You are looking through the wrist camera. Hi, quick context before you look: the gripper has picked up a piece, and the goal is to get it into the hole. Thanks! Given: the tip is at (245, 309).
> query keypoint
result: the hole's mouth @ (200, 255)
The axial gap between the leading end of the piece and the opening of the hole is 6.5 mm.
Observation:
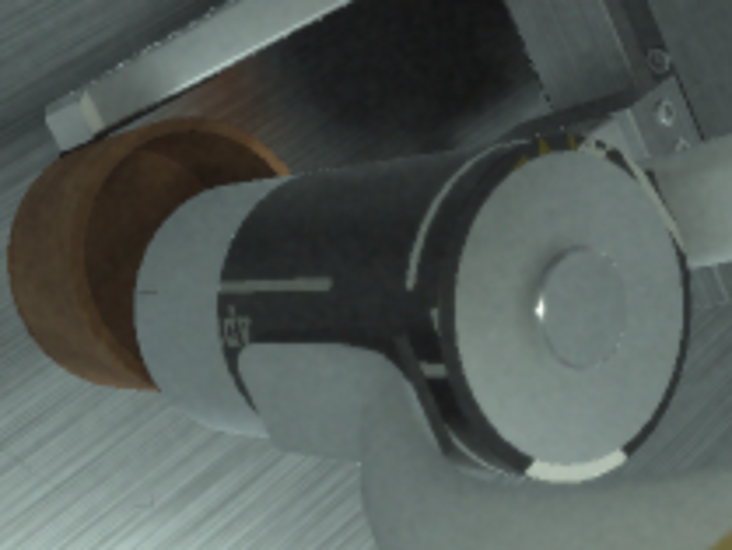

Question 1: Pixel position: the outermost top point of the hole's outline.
(191, 130)
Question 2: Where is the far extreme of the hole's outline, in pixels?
(306, 249)
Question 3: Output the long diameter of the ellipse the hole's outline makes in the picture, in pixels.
250
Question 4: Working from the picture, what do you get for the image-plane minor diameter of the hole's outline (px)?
221
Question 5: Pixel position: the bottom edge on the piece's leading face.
(253, 432)
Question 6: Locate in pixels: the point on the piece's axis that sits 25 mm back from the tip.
(354, 308)
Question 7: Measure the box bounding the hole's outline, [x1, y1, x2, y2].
[85, 130, 306, 379]
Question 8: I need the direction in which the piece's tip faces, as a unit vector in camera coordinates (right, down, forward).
[-0.54, -0.02, 0.84]
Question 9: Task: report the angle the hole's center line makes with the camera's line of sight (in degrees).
27
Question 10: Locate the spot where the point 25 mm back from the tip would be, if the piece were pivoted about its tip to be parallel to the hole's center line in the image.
(349, 305)
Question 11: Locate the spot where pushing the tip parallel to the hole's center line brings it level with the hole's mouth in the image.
(222, 309)
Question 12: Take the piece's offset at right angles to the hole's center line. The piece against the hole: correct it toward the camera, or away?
toward the camera
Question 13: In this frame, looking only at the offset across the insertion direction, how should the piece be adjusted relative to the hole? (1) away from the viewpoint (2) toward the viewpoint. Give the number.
2
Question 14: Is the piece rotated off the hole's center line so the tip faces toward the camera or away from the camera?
toward
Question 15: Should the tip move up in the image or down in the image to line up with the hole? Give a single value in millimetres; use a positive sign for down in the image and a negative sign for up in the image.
-7.6
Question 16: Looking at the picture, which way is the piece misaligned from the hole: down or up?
Down
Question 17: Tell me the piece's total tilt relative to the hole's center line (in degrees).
2
